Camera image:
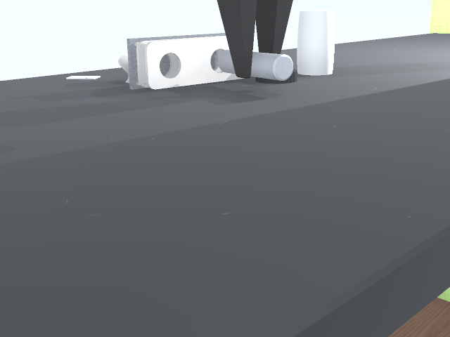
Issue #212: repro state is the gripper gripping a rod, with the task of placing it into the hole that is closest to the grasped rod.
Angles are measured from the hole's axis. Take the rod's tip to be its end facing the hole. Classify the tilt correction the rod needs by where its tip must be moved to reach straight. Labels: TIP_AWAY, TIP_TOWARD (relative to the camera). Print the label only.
TIP_TOWARD
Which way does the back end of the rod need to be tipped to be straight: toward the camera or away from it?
The back end needs to be tipped away from the camera.
